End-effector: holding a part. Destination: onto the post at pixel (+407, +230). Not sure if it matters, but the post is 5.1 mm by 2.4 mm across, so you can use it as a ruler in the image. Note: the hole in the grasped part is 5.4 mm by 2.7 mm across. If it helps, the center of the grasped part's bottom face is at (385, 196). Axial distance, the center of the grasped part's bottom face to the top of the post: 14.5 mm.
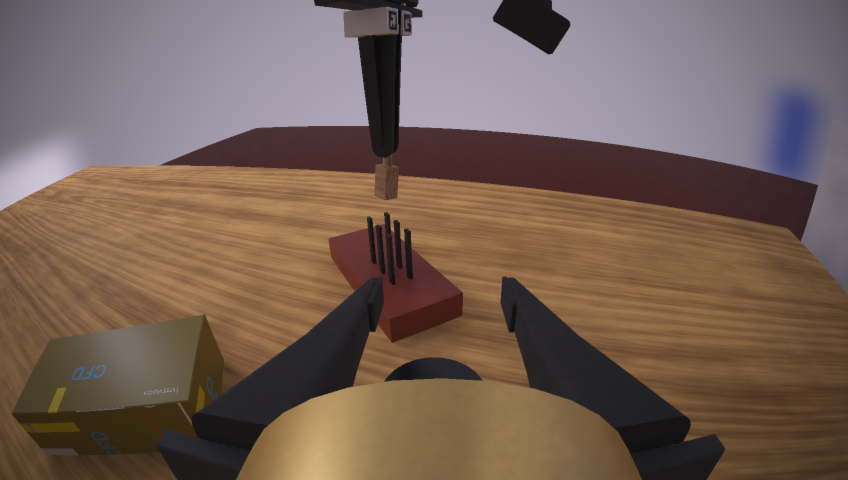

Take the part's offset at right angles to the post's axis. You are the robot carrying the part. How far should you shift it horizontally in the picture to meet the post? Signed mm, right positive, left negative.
+13.6 mm
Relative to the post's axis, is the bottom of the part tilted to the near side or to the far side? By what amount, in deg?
3° to the near side
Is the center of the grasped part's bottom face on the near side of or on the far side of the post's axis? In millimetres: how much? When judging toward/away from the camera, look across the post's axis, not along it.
27.3 mm to the far side
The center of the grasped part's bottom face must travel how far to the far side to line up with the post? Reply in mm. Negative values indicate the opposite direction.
-27.3
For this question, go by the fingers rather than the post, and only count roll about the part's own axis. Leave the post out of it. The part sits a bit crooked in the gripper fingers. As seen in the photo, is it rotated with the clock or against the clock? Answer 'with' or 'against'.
with
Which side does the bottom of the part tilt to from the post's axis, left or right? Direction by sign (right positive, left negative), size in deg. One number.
-6
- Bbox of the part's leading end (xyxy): [374, 193, 397, 200]
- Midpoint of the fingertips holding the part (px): (385, 155)
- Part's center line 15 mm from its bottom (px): (386, 176)
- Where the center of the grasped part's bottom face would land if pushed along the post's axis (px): (387, 215)
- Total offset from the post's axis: 30.5 mm
